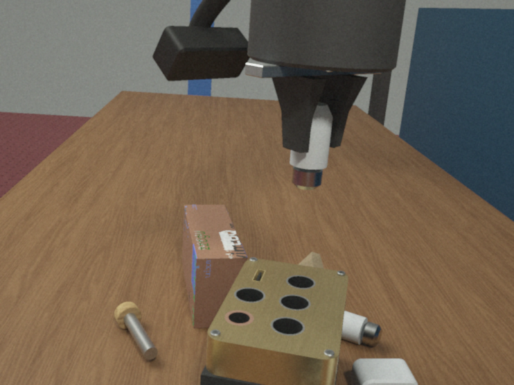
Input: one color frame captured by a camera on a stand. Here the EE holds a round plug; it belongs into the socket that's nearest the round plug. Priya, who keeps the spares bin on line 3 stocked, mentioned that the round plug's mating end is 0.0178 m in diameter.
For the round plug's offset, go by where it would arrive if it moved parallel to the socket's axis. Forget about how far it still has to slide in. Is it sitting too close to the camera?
Yes
